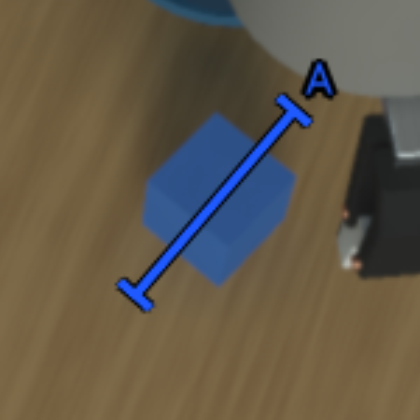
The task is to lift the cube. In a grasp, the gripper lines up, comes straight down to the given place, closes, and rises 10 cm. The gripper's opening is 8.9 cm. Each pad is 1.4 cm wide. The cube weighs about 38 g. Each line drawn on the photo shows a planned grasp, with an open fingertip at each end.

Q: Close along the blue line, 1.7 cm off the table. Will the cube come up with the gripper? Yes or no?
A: Yes
